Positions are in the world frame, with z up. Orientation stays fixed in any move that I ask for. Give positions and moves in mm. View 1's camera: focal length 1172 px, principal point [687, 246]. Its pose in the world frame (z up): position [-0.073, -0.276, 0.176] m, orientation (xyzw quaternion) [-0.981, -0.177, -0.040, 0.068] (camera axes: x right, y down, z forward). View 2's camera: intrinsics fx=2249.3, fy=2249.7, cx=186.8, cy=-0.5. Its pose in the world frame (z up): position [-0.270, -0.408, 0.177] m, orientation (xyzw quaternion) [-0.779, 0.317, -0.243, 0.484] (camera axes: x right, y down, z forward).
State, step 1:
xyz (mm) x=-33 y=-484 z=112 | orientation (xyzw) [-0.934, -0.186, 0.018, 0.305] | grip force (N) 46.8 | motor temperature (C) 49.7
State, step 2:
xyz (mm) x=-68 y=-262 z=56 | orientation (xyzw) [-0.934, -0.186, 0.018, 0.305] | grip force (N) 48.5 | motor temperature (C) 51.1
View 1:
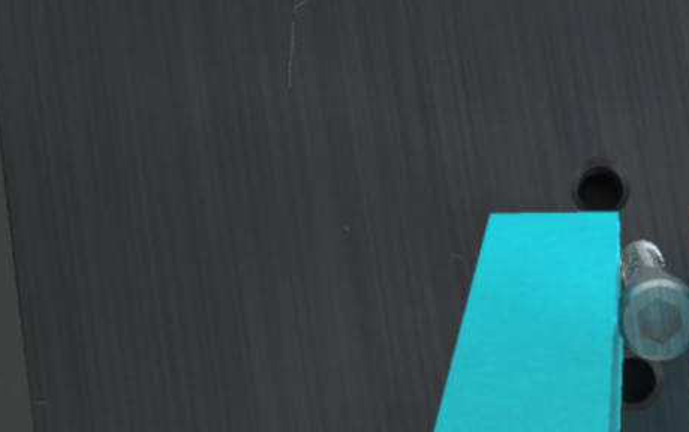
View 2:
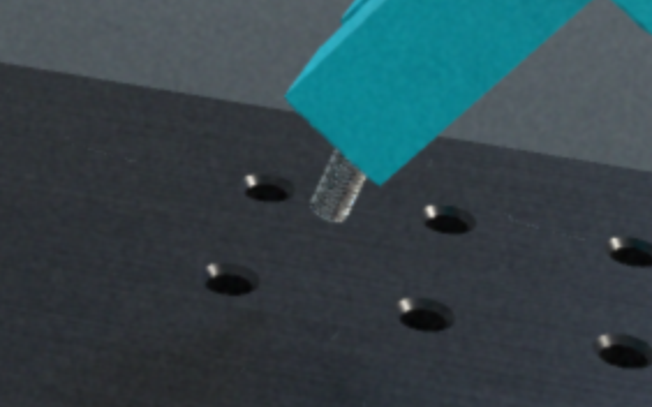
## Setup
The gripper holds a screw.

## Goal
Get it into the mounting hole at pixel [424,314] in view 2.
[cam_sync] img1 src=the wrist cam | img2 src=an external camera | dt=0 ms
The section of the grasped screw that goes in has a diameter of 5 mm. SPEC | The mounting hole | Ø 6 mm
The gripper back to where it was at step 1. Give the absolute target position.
x=-33 y=-484 z=112

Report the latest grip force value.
48.5 N

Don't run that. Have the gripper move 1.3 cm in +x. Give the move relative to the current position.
x=13 y=0 z=0

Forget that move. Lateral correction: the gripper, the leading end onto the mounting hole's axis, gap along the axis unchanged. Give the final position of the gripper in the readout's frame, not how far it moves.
x=-63 y=-275 z=56
